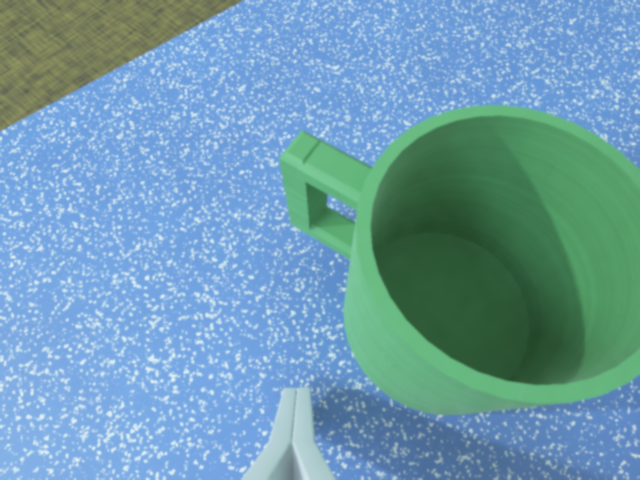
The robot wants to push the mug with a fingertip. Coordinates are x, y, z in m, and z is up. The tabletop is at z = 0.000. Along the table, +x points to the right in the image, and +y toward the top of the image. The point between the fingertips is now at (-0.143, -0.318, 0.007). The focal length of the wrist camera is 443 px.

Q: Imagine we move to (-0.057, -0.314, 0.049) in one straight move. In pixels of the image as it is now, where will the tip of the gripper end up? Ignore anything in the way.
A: (612, 381)

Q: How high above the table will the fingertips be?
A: 0.049 m

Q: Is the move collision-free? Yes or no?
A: No
